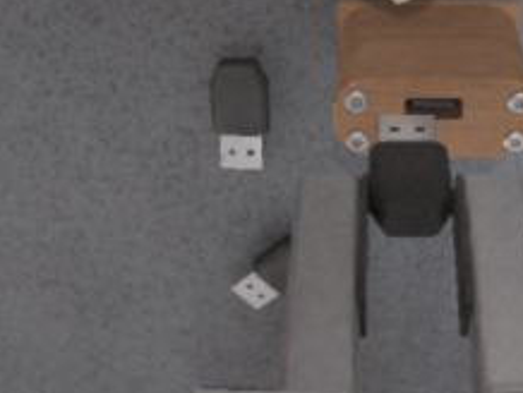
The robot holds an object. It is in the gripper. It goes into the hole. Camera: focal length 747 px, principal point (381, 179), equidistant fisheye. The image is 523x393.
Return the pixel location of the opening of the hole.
(433, 109)

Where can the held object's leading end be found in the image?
(406, 122)

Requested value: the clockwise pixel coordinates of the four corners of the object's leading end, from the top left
(378, 114), (434, 113), (433, 131), (378, 131)

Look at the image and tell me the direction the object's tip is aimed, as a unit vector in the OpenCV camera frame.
[-0.01, -0.63, 0.77]

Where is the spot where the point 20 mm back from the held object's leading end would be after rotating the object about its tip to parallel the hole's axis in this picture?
(408, 180)

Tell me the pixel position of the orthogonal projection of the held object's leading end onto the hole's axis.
(435, 124)

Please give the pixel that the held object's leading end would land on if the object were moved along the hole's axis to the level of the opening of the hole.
(405, 107)

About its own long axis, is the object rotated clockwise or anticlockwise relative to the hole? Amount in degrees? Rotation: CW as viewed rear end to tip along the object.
0 degrees

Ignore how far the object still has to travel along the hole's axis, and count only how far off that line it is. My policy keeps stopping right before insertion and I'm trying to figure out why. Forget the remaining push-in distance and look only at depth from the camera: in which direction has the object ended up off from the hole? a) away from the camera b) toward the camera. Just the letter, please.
b

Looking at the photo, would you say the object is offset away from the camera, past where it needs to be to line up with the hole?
No

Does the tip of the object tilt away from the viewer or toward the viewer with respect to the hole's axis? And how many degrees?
1 degree toward

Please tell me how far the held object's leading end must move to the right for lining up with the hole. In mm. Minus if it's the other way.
6

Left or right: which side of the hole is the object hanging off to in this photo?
left

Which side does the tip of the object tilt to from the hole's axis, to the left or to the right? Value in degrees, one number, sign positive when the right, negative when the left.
0

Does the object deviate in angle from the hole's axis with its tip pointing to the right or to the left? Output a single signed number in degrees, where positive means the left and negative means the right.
0
